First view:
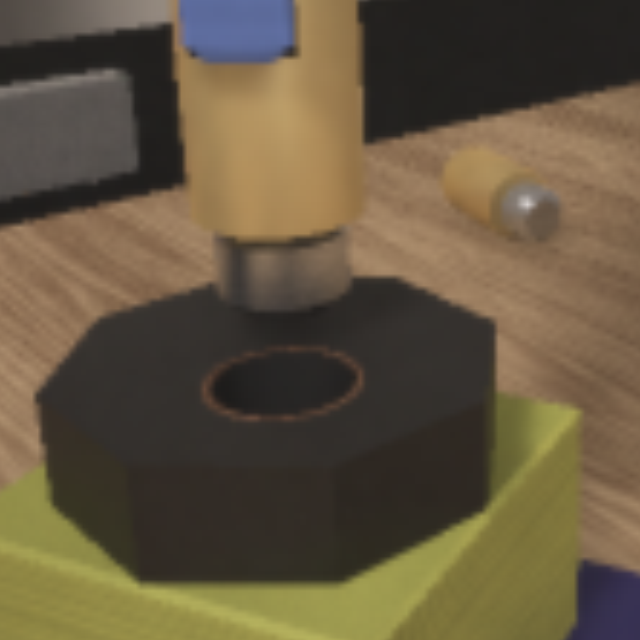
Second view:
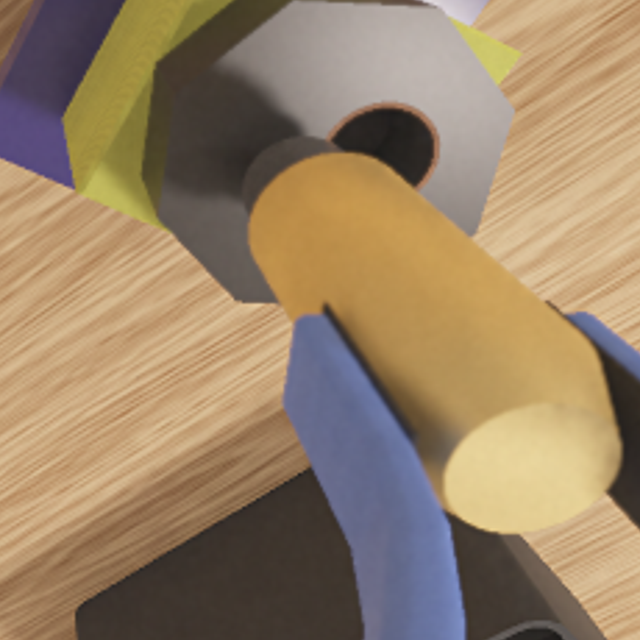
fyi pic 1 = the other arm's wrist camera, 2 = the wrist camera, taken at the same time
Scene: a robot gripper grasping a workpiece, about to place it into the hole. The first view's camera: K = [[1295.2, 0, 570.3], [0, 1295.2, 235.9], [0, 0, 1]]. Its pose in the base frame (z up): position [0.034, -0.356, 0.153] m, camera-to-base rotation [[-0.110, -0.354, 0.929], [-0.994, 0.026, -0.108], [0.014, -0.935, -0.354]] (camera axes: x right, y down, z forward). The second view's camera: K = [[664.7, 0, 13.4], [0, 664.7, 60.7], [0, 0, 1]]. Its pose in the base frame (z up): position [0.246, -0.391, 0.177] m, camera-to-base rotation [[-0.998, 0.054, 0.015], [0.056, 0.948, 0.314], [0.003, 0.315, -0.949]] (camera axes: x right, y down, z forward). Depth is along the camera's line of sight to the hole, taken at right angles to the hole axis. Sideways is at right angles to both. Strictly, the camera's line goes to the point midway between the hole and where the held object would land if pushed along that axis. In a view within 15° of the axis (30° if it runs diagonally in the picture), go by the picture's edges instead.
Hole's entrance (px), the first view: (283, 382)
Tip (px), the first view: (286, 302)
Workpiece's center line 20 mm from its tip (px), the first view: (276, 166)
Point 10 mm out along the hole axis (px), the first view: (278, 311)
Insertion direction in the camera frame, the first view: [-0.01, 0.93, 0.35]
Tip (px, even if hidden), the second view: (291, 179)
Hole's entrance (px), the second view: (378, 157)
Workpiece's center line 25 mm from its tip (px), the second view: (367, 272)
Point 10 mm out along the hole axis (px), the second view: (412, 186)
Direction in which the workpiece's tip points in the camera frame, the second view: [0.00, -0.31, 0.95]
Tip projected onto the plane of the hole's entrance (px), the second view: (281, 167)
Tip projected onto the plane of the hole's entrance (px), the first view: (288, 329)
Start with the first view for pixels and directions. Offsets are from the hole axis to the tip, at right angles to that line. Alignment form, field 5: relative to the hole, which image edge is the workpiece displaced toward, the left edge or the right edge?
Right edge
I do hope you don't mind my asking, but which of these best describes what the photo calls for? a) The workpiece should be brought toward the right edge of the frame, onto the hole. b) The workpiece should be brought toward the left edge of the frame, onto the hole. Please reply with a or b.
b
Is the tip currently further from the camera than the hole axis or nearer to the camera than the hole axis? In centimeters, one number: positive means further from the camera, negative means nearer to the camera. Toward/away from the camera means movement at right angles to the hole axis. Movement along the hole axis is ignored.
+1.64
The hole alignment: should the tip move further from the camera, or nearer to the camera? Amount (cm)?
1.64 cm nearer
